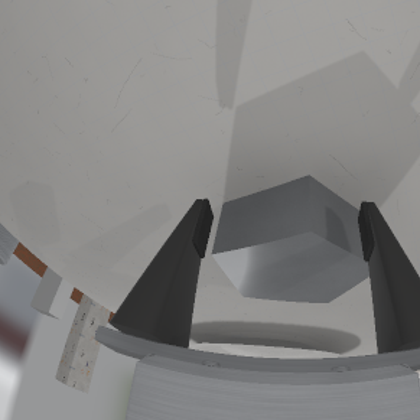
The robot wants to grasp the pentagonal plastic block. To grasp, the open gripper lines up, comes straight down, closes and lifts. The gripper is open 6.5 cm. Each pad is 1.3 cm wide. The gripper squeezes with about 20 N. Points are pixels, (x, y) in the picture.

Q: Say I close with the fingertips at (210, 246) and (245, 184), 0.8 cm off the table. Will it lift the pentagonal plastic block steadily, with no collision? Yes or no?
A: No
